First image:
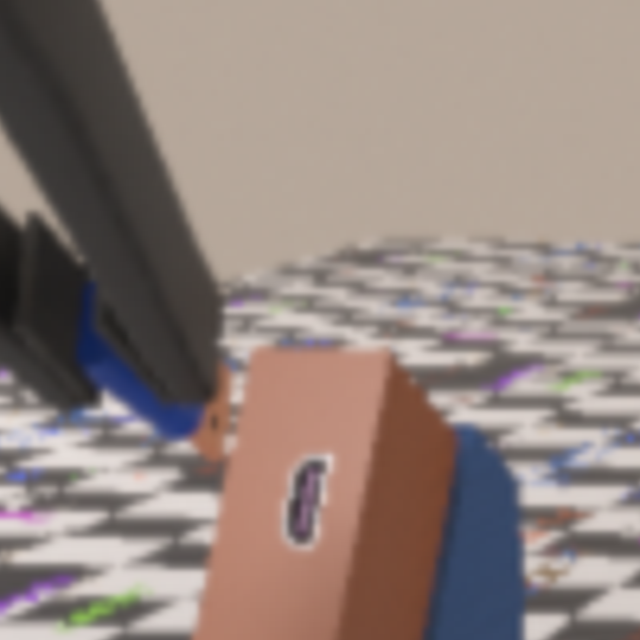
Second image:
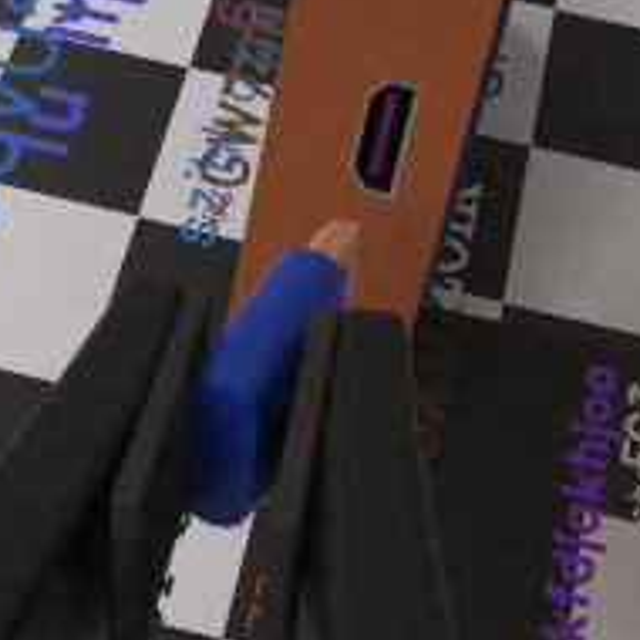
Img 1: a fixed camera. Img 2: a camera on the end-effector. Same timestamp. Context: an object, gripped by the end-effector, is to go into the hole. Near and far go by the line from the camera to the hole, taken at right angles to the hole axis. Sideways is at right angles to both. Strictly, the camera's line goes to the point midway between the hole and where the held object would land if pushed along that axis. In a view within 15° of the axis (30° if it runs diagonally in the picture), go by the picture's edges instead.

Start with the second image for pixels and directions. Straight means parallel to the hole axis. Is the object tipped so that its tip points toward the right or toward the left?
Its tip points toward the right.
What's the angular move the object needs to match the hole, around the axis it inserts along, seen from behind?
7 degrees clockwise
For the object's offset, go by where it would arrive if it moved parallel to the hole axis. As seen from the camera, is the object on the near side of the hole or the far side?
far
